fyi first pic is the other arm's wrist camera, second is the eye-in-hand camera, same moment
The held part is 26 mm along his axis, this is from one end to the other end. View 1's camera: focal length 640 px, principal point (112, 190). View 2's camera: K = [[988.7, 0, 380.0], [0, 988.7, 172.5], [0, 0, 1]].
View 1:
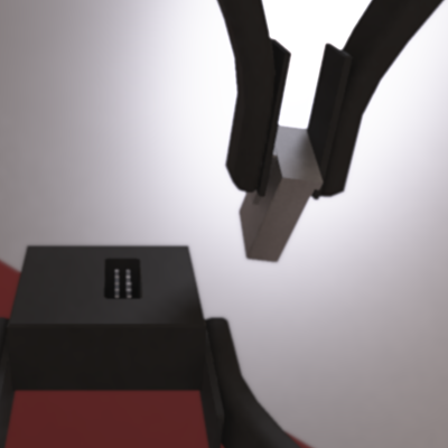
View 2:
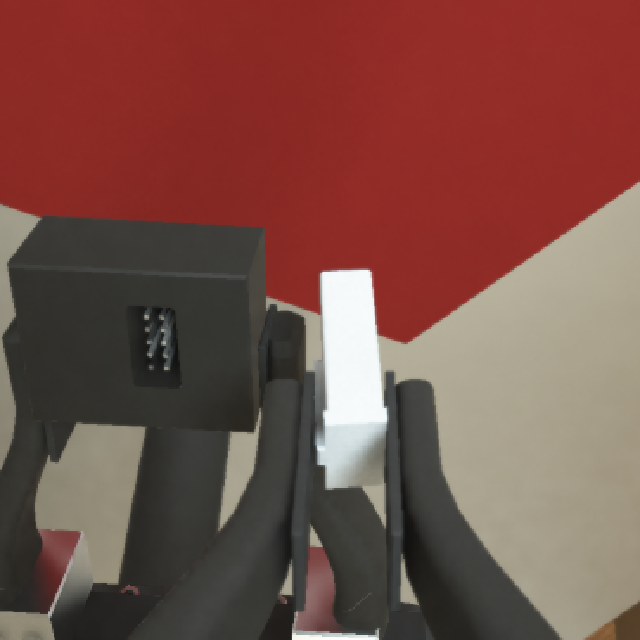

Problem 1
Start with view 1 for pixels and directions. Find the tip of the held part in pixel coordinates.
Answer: (257, 236)

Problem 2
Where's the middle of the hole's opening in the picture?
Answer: (122, 277)

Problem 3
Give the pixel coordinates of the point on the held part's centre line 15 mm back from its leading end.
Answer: (278, 189)

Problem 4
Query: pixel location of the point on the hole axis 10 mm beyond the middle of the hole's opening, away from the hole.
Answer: (123, 236)

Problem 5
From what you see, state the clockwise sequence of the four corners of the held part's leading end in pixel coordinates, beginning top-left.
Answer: (237, 210), (268, 214), (278, 264), (245, 260)

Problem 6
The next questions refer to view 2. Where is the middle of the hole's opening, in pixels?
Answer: (154, 348)

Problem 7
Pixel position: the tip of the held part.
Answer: (345, 301)

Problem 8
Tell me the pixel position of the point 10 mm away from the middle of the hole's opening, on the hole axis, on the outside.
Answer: (136, 387)

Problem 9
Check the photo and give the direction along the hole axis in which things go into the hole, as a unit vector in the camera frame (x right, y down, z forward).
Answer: [0.06, -0.44, 0.90]

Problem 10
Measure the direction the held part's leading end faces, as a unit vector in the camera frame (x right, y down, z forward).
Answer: [-0.08, -0.71, 0.70]

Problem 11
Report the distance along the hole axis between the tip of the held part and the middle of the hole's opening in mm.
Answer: 3 mm

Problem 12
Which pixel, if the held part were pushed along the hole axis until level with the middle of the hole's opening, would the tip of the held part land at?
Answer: (346, 291)

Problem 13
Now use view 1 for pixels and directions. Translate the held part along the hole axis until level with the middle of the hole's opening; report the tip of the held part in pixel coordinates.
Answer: (256, 247)

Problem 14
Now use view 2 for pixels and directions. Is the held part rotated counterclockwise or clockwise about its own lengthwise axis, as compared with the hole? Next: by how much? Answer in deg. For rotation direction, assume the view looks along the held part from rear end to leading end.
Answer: 0.3 degrees clockwise

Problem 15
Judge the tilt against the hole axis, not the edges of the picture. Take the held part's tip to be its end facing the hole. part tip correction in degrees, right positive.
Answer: 13.0

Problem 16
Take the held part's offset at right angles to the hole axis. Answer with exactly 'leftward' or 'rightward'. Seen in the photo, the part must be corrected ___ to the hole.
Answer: leftward

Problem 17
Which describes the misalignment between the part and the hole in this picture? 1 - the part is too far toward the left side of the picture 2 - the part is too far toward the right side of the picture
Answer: 2

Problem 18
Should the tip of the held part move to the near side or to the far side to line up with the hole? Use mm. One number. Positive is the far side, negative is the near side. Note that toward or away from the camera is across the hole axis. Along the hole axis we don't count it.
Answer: +21

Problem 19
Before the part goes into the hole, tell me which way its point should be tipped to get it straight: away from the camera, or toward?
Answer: Away

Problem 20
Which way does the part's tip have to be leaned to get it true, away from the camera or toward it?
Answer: Away
